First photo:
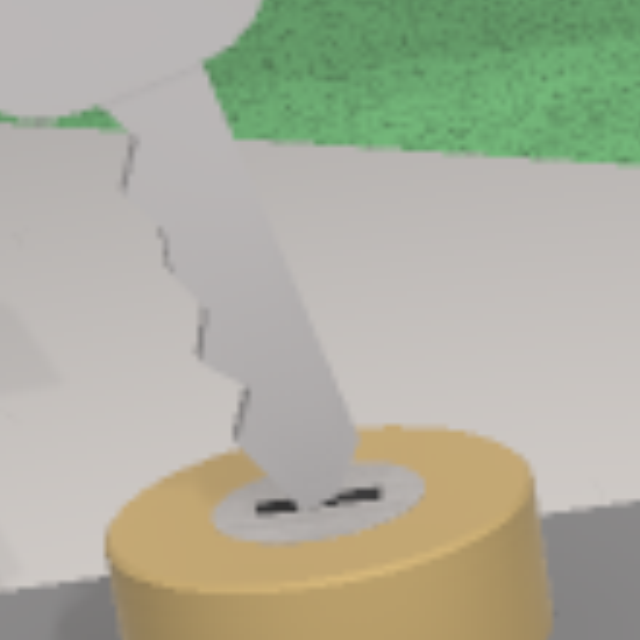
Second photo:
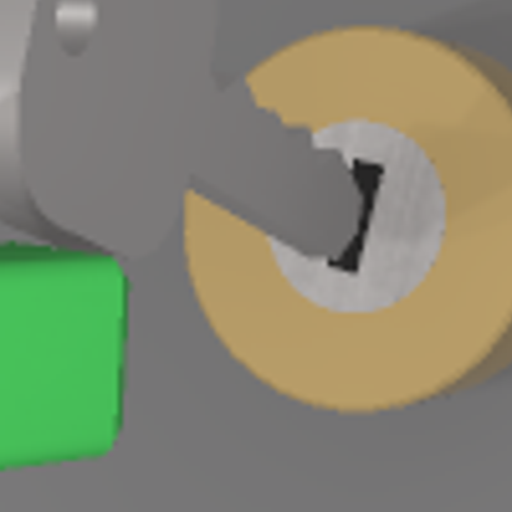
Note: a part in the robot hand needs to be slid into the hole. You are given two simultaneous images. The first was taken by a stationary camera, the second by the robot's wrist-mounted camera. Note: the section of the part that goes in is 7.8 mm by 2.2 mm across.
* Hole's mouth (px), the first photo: [318, 501]
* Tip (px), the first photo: [317, 498]
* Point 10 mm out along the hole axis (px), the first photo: [294, 355]
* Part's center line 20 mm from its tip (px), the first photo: [199, 220]
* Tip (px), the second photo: [345, 214]
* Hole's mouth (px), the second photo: [355, 216]
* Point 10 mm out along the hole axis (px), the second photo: [299, 216]
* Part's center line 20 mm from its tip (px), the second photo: [239, 144]
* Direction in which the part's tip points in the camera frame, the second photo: [0.20, 0.36, 0.91]
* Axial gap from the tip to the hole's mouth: 0.4 mm
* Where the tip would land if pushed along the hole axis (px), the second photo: [348, 214]
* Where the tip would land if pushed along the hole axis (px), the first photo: [318, 505]
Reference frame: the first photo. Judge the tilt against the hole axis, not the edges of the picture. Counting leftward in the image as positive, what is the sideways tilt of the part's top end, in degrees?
12.7°
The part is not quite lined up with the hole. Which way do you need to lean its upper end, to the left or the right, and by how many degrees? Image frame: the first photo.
To the right, 12.7°
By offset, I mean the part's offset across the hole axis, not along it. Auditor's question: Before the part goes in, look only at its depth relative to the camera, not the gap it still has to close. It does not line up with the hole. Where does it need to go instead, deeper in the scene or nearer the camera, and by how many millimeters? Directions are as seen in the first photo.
Deeper in the scene, 0.6 mm
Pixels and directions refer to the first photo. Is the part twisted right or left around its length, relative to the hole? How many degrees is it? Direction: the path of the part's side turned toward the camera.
11.2 degrees right
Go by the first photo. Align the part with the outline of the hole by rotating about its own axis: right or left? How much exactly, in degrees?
11.2 degrees left
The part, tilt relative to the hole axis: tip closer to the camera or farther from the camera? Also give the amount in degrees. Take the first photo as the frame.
0.2 degrees farther
